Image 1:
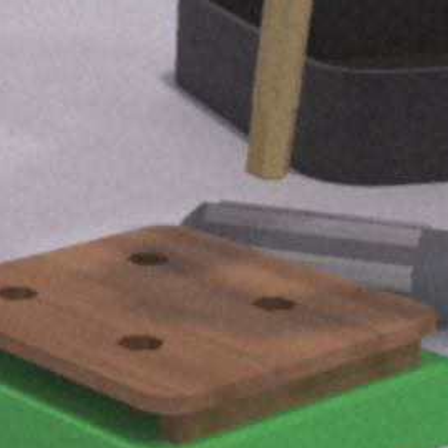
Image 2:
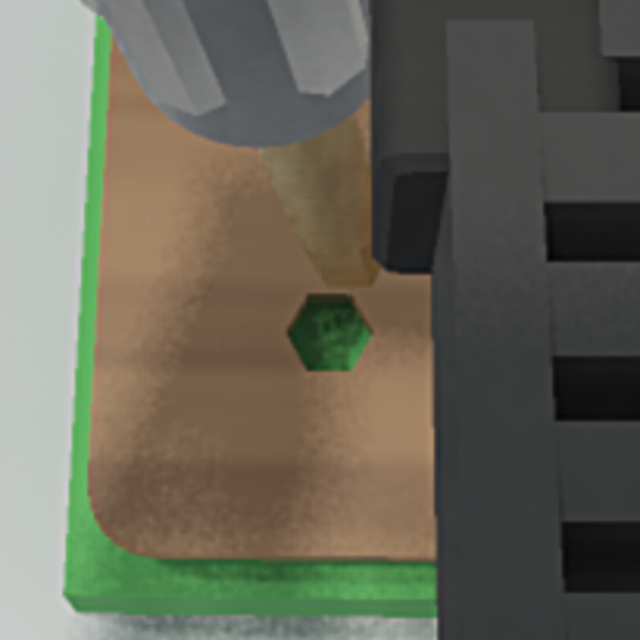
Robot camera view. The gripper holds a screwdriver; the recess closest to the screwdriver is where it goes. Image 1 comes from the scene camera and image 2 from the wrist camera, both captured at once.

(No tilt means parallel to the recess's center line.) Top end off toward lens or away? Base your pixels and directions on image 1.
toward
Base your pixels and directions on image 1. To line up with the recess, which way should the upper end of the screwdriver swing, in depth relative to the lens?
Away from the lens
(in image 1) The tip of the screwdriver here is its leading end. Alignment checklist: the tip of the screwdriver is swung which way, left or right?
left
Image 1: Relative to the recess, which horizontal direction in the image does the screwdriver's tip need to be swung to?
Right
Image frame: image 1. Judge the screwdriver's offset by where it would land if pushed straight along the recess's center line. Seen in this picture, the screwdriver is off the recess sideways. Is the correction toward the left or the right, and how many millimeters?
Toward the right, 1.9 mm
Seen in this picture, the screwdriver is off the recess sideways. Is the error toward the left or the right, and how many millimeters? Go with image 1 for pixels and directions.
Toward the left, 1.9 mm
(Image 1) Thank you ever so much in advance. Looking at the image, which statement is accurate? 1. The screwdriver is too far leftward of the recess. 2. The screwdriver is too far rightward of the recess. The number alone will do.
1
